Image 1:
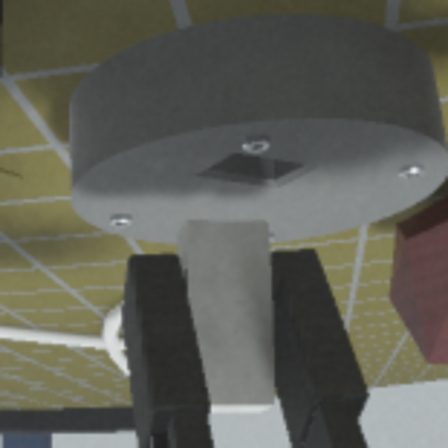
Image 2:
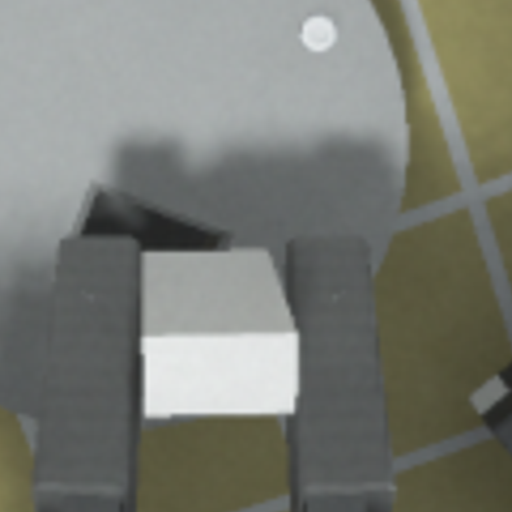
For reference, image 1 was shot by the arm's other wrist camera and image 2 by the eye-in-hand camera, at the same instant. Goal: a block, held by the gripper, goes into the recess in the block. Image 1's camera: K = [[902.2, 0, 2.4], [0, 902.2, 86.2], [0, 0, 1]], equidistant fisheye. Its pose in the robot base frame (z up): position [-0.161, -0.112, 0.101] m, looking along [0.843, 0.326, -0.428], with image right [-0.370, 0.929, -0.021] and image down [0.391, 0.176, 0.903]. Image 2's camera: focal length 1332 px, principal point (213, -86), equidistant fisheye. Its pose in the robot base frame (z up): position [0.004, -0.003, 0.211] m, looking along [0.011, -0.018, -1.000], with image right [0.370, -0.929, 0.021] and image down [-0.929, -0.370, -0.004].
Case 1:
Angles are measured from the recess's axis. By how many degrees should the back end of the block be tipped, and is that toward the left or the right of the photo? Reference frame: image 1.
2°, toward the right.

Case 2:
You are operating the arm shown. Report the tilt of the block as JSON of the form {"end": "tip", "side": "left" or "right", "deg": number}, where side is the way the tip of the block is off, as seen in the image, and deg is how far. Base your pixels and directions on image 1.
{"end": "tip", "side": "right", "deg": 2}

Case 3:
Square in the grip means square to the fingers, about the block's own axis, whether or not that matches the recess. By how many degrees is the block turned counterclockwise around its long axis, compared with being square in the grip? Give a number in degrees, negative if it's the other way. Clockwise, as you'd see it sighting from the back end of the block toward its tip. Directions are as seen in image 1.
0

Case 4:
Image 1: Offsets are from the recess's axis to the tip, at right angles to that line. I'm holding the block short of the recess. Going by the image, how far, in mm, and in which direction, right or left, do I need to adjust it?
7 mm, right

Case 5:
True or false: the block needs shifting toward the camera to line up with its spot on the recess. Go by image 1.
False

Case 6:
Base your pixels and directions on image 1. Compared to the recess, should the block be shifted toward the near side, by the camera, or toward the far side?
Toward the far side, 3 mm.

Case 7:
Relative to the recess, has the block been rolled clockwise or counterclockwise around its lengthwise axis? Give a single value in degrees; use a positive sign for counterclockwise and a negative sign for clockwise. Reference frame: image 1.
22

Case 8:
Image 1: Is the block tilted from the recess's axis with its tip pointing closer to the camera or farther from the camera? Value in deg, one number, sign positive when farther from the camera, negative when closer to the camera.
1
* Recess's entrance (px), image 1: (257, 171)
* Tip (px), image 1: (222, 227)
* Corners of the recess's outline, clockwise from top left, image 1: (203, 174), (236, 155), (310, 168), (276, 186)
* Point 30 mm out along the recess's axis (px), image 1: (269, 334)
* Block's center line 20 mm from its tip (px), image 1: (225, 339)
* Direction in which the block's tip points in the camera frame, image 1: [0.05, -0.90, 0.44]
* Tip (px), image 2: (205, 283)
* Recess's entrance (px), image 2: (144, 252)
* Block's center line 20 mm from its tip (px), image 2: (214, 336)
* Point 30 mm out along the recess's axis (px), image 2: (135, 321)
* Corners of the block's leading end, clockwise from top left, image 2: (143, 251), (267, 249), (266, 315), (144, 316)
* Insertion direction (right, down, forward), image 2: [-0.02, 0.00, 1.00]
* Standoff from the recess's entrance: 11 mm
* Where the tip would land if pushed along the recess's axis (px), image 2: (204, 260)
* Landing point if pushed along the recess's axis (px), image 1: (218, 169)
